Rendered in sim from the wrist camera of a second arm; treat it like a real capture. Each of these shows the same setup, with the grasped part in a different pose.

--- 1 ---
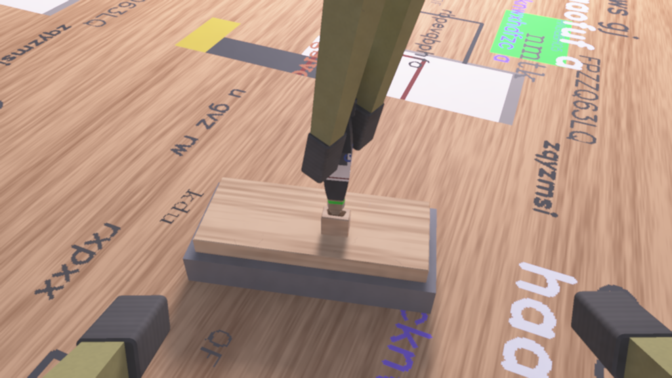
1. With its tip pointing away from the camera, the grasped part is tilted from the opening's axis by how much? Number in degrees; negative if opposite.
-6

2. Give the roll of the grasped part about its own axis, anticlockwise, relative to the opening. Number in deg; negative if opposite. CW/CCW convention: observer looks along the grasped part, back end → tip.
+3
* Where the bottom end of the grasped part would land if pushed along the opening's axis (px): (335, 217)
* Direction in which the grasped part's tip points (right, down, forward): [-0.04, 0.80, 0.59]

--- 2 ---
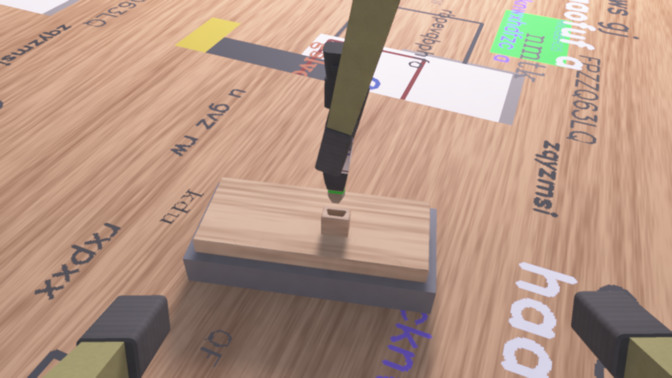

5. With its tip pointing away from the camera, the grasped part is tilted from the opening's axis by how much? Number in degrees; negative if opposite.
0

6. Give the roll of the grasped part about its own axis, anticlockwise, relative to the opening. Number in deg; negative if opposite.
0
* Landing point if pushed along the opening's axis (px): (335, 212)
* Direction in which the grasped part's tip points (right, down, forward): [-0.03, 0.74, 0.68]
